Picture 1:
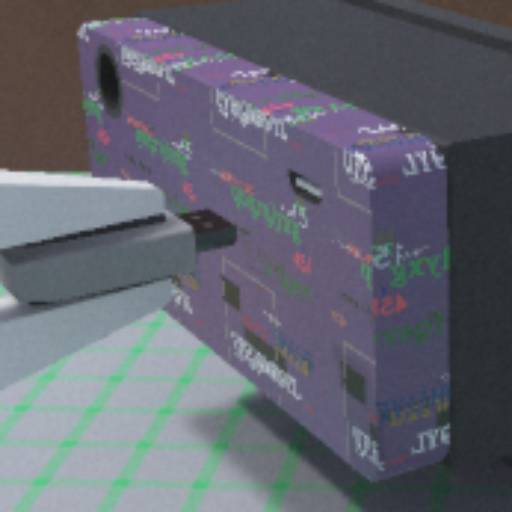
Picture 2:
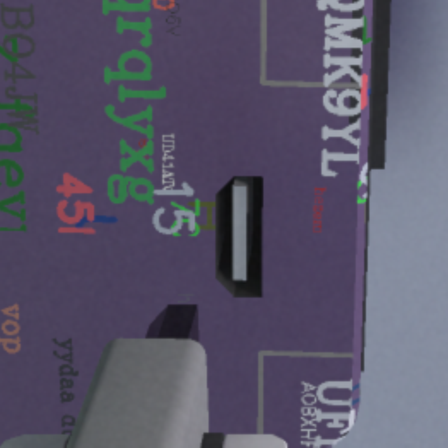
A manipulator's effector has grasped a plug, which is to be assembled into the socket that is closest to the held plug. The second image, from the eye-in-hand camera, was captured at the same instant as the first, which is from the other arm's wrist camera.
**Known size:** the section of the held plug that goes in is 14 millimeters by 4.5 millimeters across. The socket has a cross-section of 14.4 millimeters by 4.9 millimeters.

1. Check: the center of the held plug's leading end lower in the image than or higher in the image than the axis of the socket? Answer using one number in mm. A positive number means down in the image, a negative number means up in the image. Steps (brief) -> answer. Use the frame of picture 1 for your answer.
Leading end at (224, 227), socket at (305, 188)
Gap along the axis ≈ 19.2 mm
Pushed straight in, it lands at (312, 210)
Its miss has a component of 22.9 px down in the image
Scale that way ≈ 4.89 px/mm
Offset = 22.9 / 4.89 = 4.7 mm
So: 4.7
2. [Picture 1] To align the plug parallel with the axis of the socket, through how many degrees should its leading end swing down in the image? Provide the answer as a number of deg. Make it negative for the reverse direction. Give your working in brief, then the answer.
Leading end at (224, 227)
30 mm back along its center line: (69, 260)
If it were straight, that would be at (70, 257)
The difference has a component of 2.7 px down in the image
At about 5.44 px/mm, that's 2.7 / 5.44 = 0.5 mm
Its rear end leans asin(0.5 / 30) = 1° that way, so its leading end points up in the image
So: 1
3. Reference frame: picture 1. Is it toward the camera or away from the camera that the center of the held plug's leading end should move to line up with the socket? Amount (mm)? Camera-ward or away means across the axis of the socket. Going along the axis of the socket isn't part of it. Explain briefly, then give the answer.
Picture 1: leading end at (224, 227), socket at (305, 188)
Picture 2: leading end at (176, 369), socket at (239, 237)
Let g be the gap along the axis, d the offset away from picture 1's camera, and s the offset downward in picture 1
s ≈ 4.7 mm
In picture 1 it looks 16.8 mm out along the axis: 0.91 g + 0.42 d = 16.8
In picture 2 it looks 12.7 mm out along the axis: 0.51 g - 0.75 d + 0.41 s = 12.7
Solving: g = 19.1 mm, d = -1.4 mm
So: 1.4 mm away
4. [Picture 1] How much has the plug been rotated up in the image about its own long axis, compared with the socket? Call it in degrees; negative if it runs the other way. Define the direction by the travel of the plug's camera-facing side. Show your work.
Across its leading end, its midline runs from (222, 216) to (225, 238)
Matched to the socket, that would run from (223, 216) to (225, 238)
So it's rolled about 2° up in the image
So: 2
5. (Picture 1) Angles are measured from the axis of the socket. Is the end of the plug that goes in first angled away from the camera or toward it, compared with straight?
toward
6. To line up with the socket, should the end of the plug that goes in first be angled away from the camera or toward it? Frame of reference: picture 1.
away
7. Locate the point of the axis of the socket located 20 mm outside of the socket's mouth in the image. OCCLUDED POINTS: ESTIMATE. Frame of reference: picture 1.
(212, 205)
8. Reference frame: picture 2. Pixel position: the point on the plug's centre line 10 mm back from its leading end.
(157, 436)
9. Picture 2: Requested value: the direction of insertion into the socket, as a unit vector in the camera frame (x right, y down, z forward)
[0.00, -0.31, 0.95]
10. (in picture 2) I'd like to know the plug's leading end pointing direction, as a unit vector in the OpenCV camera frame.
[0.03, -0.27, 0.96]
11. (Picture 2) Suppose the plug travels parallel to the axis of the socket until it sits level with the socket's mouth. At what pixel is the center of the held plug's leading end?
(201, 259)
